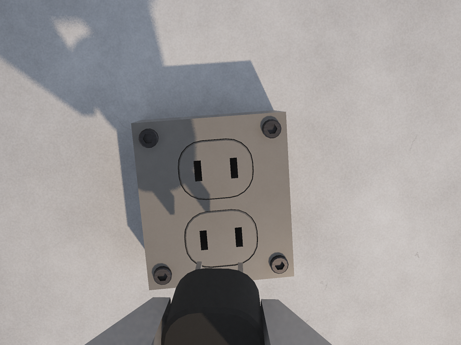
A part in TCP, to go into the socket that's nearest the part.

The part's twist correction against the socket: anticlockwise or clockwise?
The twist correction is anticlockwise.
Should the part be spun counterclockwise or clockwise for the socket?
Counterclockwise
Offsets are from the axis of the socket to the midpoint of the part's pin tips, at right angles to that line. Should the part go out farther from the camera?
No
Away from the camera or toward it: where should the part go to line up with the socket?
Toward it
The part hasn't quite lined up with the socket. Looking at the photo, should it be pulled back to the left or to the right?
It should be pulled back to the right.
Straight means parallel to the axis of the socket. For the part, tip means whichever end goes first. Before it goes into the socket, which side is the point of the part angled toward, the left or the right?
It's angled toward the right.
